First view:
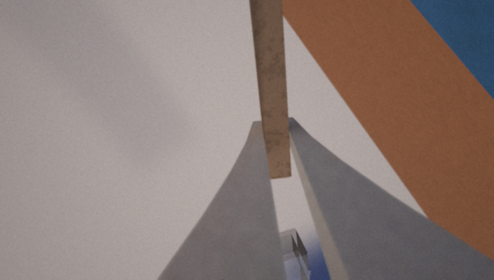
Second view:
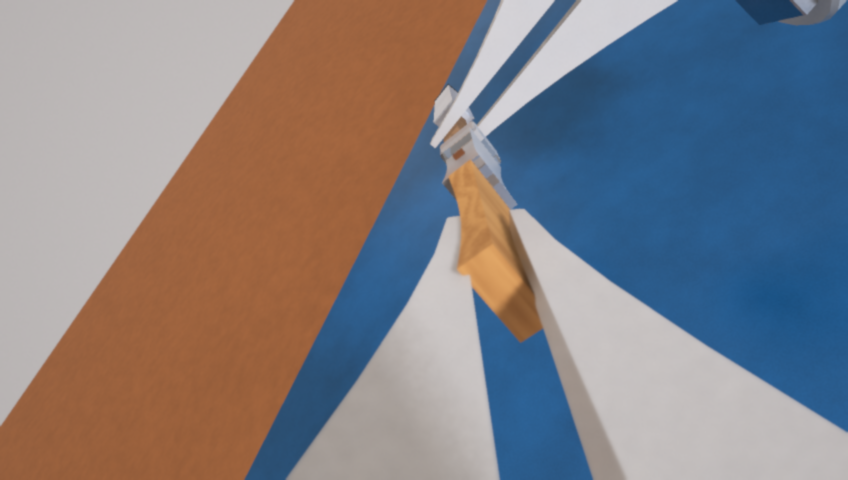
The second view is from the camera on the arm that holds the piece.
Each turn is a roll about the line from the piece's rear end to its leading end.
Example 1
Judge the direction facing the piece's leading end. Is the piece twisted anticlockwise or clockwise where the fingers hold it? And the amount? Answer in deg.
31.5 deg clockwise
